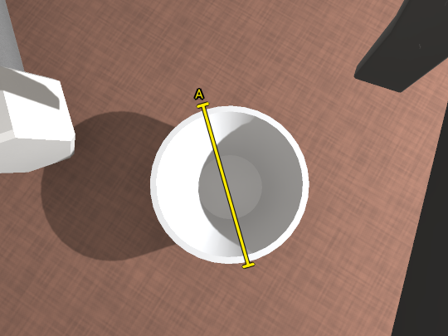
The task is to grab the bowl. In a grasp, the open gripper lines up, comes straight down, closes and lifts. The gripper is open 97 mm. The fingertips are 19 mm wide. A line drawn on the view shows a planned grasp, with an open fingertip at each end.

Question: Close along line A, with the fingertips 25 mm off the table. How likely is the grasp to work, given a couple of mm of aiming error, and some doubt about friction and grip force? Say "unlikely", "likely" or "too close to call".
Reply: likely
